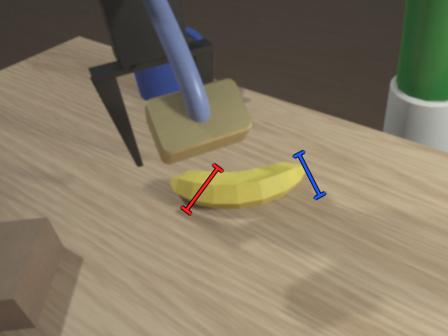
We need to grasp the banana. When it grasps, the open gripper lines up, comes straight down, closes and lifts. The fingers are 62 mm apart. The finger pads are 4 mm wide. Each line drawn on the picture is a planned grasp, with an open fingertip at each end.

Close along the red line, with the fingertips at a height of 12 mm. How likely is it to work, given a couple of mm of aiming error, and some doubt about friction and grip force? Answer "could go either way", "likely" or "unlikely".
likely
